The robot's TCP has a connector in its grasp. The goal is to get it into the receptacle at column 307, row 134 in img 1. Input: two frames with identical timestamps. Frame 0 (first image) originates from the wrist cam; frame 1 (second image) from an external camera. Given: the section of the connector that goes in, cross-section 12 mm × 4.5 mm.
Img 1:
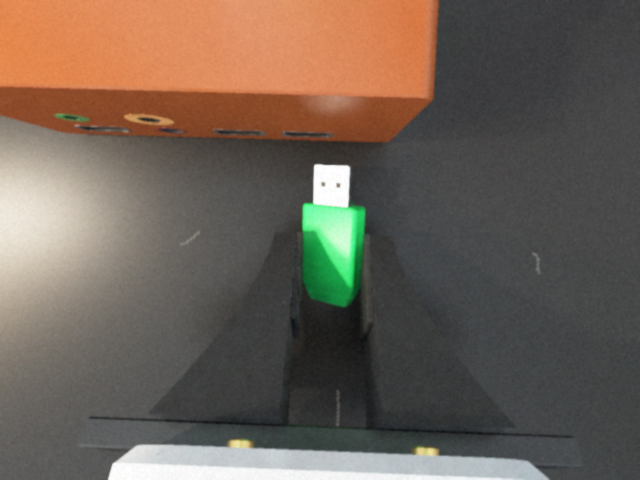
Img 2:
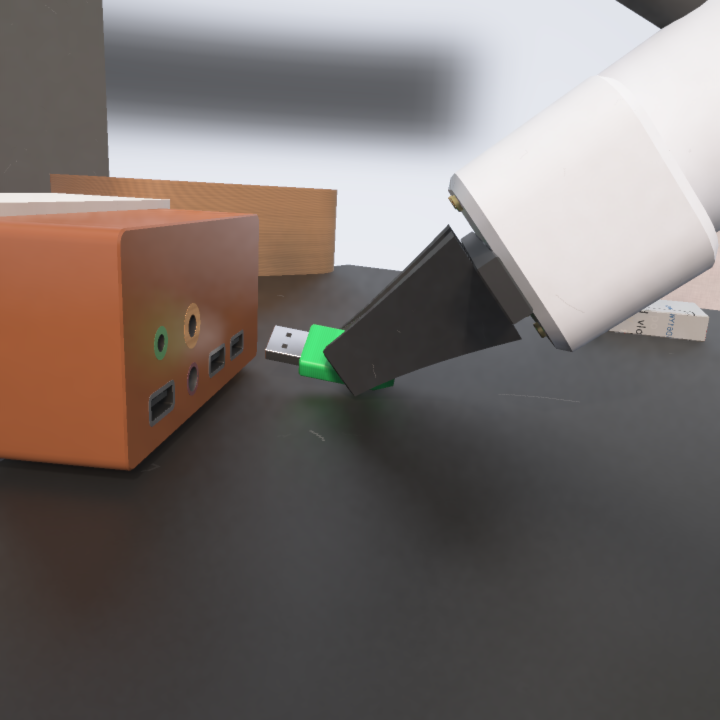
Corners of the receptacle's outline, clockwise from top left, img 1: (285, 132), (329, 133), (328, 136), (286, 135)
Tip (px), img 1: (335, 165)

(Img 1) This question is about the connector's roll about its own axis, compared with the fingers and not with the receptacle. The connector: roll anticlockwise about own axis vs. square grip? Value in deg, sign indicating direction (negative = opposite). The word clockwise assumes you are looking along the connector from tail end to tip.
+32
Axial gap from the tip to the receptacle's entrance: 9 mm
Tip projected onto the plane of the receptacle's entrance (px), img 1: (336, 135)

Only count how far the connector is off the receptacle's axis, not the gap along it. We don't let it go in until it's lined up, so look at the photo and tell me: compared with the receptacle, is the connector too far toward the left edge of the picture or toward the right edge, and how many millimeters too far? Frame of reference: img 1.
Toward the right edge, 8 mm
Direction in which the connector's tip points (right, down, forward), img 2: [-0.98, -0.20, 0.05]
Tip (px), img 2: (269, 341)
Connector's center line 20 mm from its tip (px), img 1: (332, 230)

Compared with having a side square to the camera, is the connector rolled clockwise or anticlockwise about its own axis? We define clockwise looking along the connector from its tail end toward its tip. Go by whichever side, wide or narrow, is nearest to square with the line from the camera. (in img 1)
Anticlockwise
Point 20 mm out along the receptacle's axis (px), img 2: (298, 349)
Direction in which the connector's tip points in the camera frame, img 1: [0.03, -0.98, -0.22]
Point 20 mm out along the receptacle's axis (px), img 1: (305, 202)
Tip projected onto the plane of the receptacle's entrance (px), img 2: (244, 339)

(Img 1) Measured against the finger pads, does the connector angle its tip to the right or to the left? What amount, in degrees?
1° left

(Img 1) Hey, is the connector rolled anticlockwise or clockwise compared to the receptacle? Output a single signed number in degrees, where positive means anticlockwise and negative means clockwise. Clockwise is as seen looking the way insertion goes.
+32

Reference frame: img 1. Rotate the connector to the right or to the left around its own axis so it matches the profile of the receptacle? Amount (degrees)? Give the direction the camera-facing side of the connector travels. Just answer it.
32° right
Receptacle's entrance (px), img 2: (237, 344)
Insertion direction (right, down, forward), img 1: [0.03, -1.00, -0.09]

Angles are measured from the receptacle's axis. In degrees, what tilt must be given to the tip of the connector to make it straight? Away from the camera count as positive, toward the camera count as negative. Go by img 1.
+7°
